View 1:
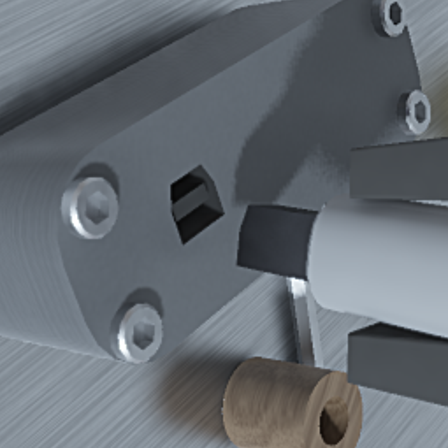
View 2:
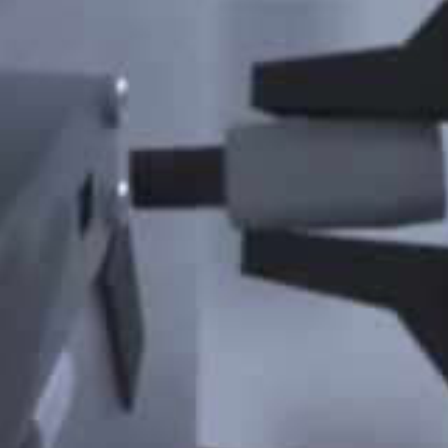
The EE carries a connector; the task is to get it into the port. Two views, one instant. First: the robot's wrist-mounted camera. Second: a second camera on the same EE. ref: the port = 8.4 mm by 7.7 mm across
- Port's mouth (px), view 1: (195, 202)
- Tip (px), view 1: (258, 234)
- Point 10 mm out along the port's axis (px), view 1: (256, 204)
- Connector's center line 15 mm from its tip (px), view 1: (364, 254)
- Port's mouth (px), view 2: (85, 206)
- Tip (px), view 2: (135, 181)
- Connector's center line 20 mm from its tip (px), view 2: (298, 175)
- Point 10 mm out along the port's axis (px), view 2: (161, 213)
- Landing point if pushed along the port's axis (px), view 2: (81, 176)
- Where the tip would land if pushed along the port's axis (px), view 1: (216, 231)
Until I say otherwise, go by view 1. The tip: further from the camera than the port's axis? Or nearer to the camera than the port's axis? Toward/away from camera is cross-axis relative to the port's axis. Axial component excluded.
Further
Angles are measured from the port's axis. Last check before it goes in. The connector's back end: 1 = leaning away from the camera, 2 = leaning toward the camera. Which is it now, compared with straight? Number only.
1
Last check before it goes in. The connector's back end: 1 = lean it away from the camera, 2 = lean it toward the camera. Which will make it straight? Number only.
2
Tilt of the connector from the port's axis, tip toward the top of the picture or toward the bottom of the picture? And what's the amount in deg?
5.8° up
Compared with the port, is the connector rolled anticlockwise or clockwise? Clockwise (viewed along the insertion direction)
Clockwise
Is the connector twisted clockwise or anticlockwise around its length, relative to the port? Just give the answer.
Clockwise
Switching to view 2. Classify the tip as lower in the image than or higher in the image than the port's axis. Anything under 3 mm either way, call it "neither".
Higher
